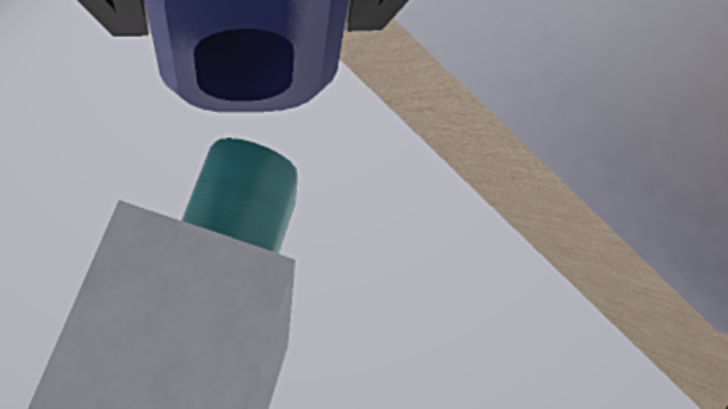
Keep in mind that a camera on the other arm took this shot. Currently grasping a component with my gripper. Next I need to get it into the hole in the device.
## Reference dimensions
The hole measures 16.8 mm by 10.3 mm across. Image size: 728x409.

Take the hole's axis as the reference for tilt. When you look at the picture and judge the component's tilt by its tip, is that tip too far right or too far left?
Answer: The tip is too far right.
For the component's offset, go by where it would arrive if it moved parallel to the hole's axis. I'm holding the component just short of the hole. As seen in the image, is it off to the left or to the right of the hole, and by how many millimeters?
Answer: To the right, 1 mm
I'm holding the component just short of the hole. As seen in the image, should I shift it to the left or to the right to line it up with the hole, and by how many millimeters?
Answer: To the left, 1 mm
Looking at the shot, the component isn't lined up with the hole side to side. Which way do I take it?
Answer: Left
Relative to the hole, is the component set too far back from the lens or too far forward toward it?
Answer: Too far back from the lens, 6 mm.
